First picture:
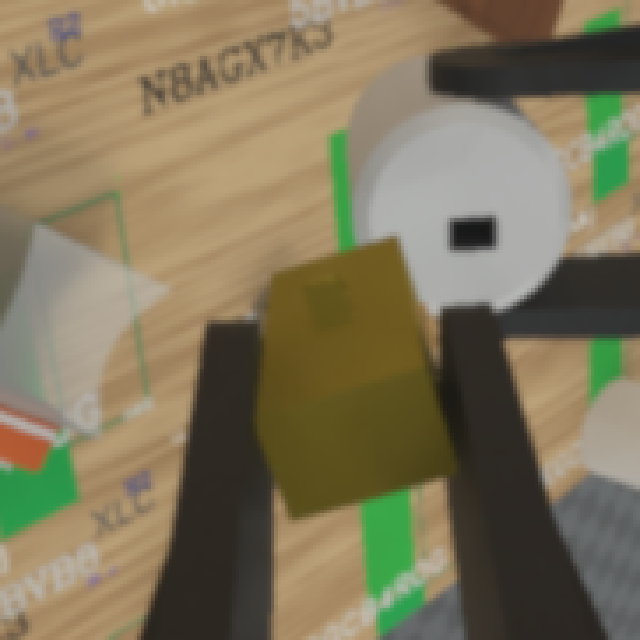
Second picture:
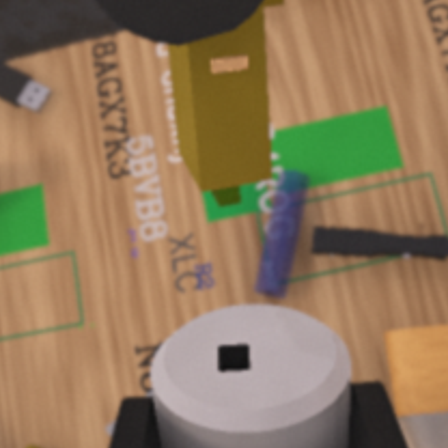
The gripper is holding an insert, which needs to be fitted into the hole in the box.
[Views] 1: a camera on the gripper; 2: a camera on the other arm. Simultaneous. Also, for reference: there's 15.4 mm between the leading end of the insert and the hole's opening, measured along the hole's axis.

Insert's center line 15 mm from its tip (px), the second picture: [217, 93]
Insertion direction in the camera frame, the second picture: [0.08, 0.89, 0.44]
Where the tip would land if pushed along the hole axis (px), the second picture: [233, 293]
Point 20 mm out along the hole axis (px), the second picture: [223, 220]

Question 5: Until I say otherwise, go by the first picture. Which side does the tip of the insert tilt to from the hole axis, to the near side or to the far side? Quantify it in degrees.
0.1° to the far side
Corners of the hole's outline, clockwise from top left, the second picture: [219, 346], [247, 344], [248, 369], [219, 371]

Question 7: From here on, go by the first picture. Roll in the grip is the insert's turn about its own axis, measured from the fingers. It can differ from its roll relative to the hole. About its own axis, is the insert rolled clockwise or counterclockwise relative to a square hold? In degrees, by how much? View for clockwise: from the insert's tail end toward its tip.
14.3° counterclockwise
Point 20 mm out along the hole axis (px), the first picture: [494, 285]

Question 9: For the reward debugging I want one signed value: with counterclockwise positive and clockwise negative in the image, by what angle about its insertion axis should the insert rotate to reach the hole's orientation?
-14.3°

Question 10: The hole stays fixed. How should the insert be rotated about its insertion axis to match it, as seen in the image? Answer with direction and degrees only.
clockwise 14.3 degrees
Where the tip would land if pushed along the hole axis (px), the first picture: [345, 240]
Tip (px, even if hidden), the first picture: [347, 280]
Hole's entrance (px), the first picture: [472, 233]
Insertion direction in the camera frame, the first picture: [0.03, -0.11, 0.99]
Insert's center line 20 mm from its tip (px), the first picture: [351, 346]
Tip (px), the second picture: [225, 198]
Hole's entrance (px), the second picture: [233, 357]
